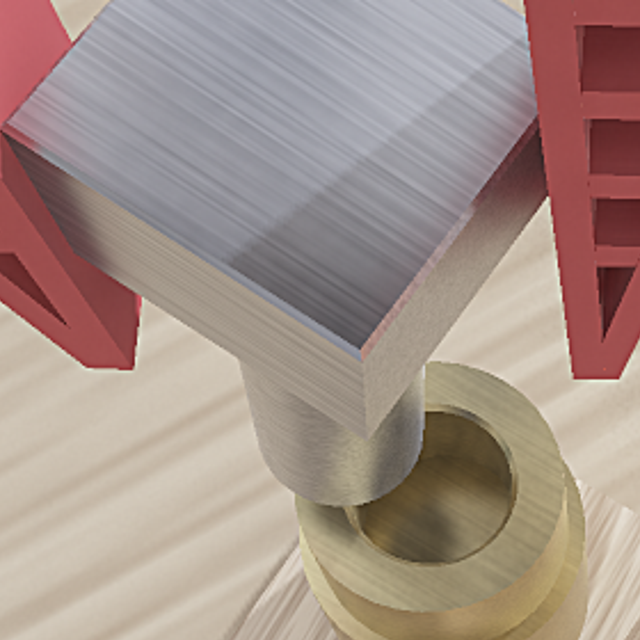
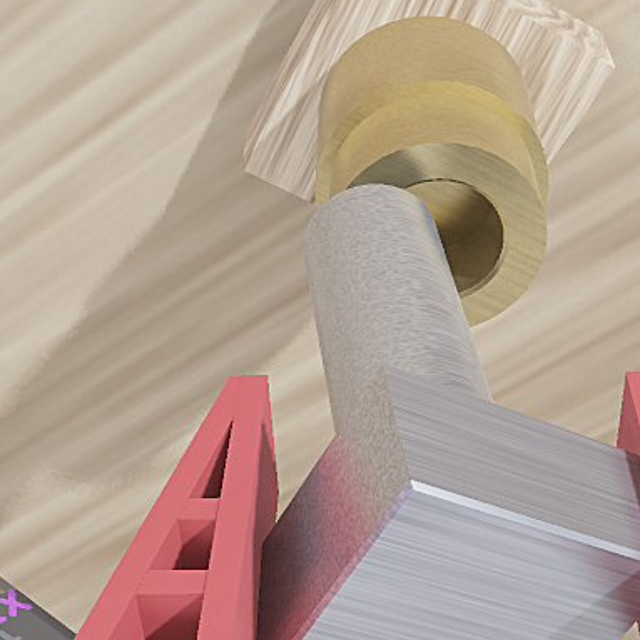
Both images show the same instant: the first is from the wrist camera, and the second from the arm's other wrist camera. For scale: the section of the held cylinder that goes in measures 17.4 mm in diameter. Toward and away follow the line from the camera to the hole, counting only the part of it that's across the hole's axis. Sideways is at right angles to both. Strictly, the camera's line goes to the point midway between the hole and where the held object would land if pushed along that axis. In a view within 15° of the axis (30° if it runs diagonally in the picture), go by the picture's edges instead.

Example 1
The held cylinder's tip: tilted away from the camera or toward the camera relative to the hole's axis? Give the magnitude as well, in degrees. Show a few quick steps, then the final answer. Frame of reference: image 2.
Tip at (370, 243)
50 mm back along its center line: (438, 517)
If it were straight, that would be at (377, 508)
The difference has a component of 16.6 px away from the camera
At about 7.39 px/mm, that's 16.6 / 7.39 = 2.2 mm
Its tail end leans asin(2.2 / 50) = 3° that way, so its tip points toward the camera
Answer: toward, 3 degrees
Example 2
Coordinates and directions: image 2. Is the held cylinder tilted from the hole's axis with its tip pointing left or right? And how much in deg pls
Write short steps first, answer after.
Tip at (370, 243)
50 mm back along its center line: (438, 517)
If it were straight, that would be at (377, 508)
The difference has a component of 60.2 px right
At about 10.15 px/mm, that's 60.2 / 10.15 = 5.9 mm
Its tail end leans asin(5.9 / 50) = 7° that way, so its tip points left
Answer: left, 7 degrees
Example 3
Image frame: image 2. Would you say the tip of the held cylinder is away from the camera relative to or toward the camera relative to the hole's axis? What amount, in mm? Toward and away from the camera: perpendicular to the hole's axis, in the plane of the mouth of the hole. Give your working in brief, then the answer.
Image 2: tip at (370, 243), hole at (437, 243)
Image 1: tip at (340, 428), hole at (429, 484)
Let g be the gap along the axis, d the offset away from image 2's camera, and s the offset to the right in image 2
s ≈ -8.8 mm
In image 2 it looks -0.9 mm out along the axis: 0.52 g + 0.86 d + 0.04 s = -0.9
In image 1 it looks 8.1 mm out along the axis: 0.39 g - 0.89 d - 0.24 s = 8.1
Solving: g = 5.8 mm, d = -4.2 mm
Answer: toward, 4.2 mm
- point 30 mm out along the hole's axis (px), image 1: (394, 362)
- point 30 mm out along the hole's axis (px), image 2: (452, 376)
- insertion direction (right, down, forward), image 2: [-0.02, -0.64, 0.77]
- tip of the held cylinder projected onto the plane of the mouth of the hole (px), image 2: (369, 220)
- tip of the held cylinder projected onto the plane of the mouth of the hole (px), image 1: (349, 450)
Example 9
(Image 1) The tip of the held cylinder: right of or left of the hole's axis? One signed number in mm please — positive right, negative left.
-7.1
